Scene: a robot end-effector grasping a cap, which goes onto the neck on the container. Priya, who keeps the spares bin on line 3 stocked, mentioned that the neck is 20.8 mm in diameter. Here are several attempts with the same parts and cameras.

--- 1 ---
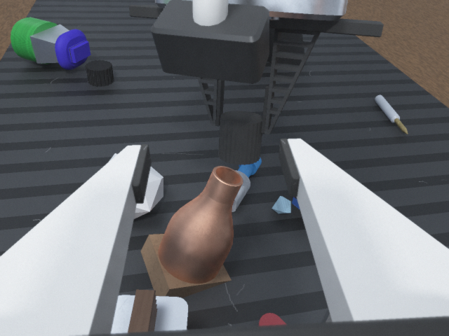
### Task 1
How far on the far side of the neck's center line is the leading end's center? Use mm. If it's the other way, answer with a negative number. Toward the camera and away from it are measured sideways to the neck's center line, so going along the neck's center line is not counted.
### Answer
5
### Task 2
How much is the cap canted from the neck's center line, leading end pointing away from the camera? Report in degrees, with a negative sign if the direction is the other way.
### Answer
-1
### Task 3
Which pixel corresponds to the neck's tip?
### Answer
x=228, y=175
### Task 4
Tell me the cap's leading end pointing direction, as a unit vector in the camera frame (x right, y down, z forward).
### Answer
[-0.05, 0.90, 0.43]

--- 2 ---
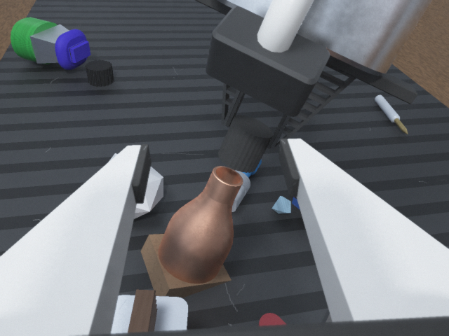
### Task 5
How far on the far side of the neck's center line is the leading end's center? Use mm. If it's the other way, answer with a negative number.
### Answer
6
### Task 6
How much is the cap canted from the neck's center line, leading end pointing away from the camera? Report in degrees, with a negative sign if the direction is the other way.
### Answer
0
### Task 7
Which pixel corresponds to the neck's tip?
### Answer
x=228, y=175
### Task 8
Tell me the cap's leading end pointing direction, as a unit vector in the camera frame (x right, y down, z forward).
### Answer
[-0.37, 0.80, 0.48]

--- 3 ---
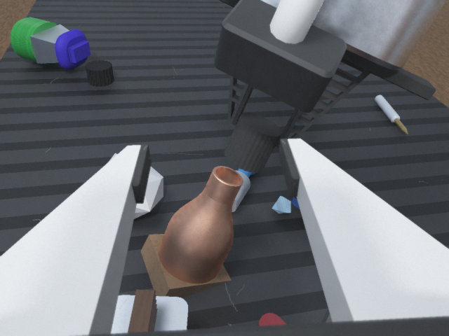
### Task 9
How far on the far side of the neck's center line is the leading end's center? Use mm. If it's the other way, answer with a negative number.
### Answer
0
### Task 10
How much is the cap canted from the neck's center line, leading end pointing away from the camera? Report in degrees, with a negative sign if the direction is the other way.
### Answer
0
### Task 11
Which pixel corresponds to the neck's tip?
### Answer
x=228, y=175
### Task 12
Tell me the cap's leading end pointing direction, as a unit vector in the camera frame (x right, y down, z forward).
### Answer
[-0.37, 0.80, 0.48]

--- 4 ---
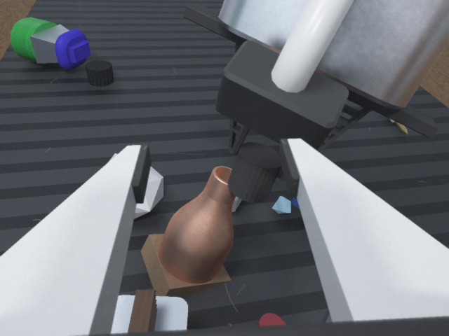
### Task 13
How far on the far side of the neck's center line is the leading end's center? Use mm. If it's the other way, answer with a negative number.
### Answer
-7
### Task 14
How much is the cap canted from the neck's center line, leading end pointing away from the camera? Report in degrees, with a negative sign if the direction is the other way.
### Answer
5
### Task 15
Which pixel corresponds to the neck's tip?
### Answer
x=228, y=175
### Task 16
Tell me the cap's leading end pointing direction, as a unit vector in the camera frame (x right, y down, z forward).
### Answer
[-0.27, 0.79, 0.55]

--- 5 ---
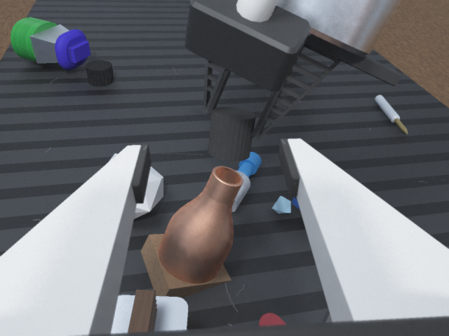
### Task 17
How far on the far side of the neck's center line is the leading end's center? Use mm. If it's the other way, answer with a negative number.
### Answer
1
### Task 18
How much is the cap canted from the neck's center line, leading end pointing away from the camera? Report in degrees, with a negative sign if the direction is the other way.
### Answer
-4
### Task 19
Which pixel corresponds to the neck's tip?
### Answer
x=228, y=175
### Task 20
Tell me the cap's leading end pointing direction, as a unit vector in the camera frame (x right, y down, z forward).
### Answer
[-0.12, 0.91, 0.40]

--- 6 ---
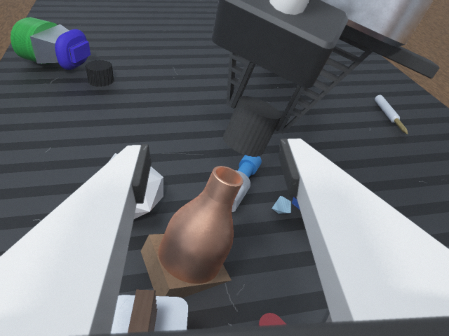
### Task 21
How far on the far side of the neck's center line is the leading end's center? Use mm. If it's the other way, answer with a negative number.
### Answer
0
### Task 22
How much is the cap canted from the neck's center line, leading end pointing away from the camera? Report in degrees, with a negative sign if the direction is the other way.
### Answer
0
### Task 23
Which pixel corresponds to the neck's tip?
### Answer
x=228, y=175
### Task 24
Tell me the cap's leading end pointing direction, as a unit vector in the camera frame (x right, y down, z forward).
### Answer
[-0.37, 0.80, 0.48]

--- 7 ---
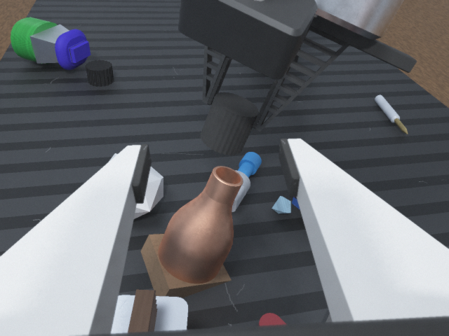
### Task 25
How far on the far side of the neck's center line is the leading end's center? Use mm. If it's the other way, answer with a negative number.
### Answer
-7
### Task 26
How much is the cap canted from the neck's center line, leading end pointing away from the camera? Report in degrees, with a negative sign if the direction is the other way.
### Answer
4
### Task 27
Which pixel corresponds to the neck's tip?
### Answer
x=228, y=175
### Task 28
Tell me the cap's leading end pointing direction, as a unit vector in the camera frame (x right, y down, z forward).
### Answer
[-0.34, 0.77, 0.54]

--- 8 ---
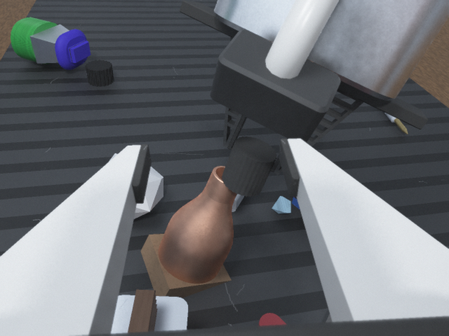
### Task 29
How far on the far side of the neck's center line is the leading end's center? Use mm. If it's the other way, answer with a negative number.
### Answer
-4
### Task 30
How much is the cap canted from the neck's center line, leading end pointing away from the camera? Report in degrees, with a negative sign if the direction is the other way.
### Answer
5
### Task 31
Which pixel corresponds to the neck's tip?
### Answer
x=228, y=175
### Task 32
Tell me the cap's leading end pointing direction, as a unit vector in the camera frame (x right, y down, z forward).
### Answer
[-0.29, 0.78, 0.55]
